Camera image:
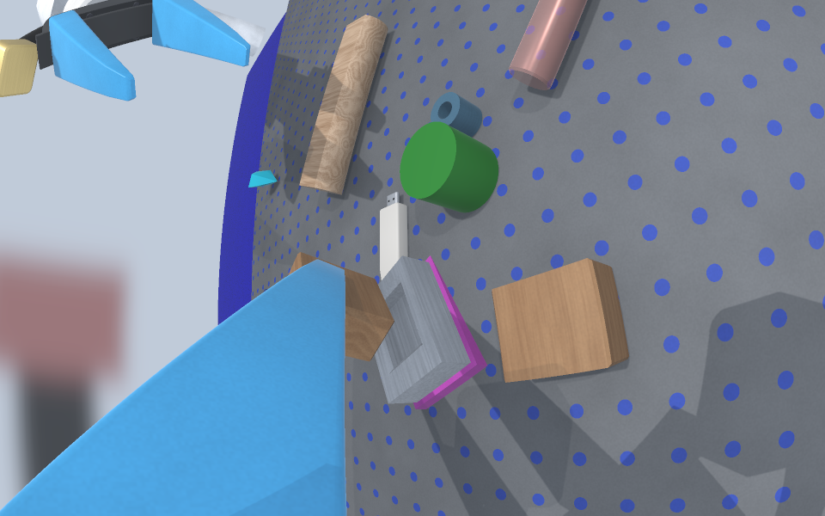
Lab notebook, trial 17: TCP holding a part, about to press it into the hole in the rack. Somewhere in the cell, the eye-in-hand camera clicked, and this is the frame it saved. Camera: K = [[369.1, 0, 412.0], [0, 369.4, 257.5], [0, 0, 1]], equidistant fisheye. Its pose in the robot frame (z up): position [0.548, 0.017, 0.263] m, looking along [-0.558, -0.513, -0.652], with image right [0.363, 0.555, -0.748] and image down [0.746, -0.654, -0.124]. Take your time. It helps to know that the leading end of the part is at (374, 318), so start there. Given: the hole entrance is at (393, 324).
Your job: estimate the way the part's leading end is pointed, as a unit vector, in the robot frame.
[0.28, 0.00, -0.96]

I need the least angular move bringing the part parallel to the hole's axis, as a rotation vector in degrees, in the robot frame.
[0, 10, 0]

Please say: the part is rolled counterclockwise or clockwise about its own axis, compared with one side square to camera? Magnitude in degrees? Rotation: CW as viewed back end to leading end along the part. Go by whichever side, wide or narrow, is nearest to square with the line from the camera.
Clockwise, 30 degrees
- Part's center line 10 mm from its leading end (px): (350, 311)
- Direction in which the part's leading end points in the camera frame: [0.82, 0.33, 0.47]
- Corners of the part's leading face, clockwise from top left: (376, 282), (394, 321), (371, 358), (357, 316)
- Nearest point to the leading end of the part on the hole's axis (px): (368, 321)

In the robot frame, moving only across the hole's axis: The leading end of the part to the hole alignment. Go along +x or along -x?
-x
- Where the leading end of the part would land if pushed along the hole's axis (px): (399, 321)

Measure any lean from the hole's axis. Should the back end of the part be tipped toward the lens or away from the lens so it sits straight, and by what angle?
Toward the lens, 6°

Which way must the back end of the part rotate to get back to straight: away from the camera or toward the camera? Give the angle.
Toward the camera, 6°

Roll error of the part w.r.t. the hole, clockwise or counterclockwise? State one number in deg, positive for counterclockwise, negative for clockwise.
18
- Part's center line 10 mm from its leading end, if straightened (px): (351, 315)
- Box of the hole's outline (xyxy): [372, 280, 417, 368]

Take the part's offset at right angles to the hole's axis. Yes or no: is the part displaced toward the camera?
Yes

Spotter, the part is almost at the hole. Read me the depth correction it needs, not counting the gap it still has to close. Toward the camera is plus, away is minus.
-4.0 mm
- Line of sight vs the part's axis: 65 degrees
